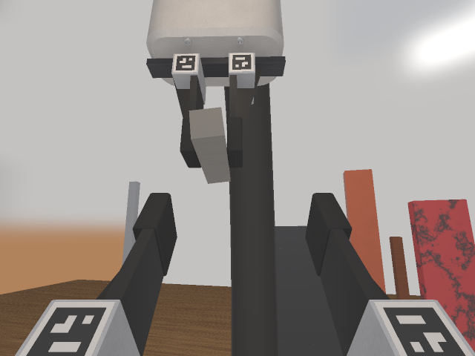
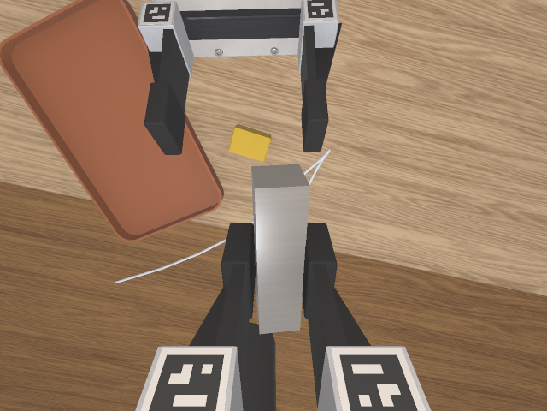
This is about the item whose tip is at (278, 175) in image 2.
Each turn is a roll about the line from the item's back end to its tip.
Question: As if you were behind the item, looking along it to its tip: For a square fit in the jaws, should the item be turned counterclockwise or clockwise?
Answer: Counterclockwise
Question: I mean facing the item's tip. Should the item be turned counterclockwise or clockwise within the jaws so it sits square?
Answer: Clockwise
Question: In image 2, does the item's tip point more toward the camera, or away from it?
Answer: Toward
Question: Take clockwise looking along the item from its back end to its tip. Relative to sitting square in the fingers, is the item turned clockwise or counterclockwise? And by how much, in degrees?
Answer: 6.9° clockwise
